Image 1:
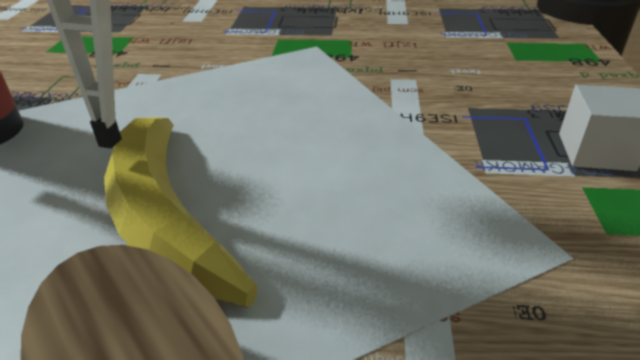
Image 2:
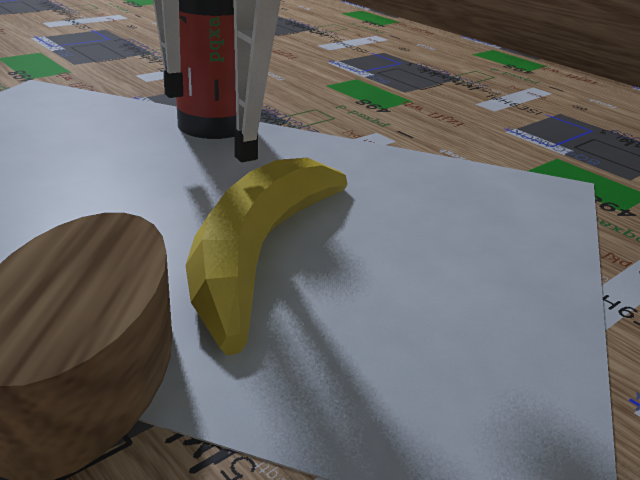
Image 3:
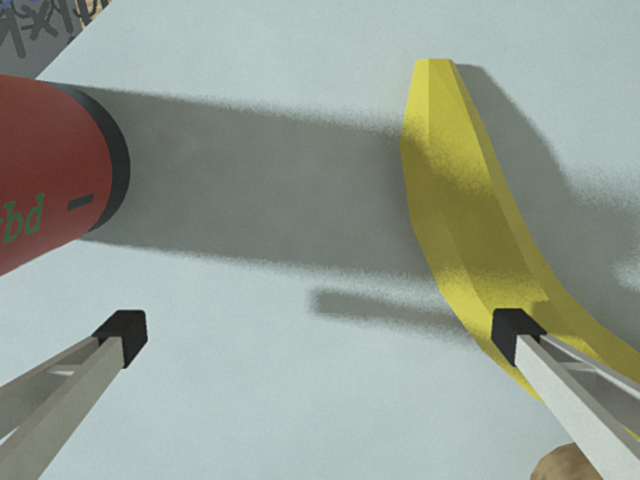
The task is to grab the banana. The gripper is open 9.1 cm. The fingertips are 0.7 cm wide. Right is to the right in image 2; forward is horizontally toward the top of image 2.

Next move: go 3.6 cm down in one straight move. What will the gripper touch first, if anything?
The banana
